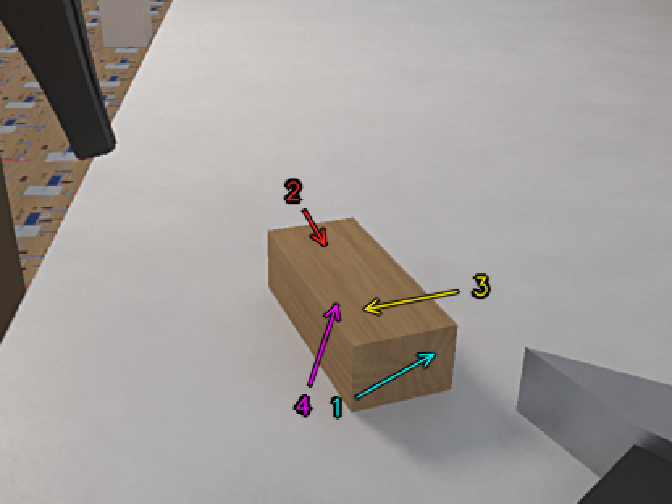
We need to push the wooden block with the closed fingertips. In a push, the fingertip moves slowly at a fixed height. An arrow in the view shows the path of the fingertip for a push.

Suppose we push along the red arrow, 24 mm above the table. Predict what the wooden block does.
It slides along with almost no turn.
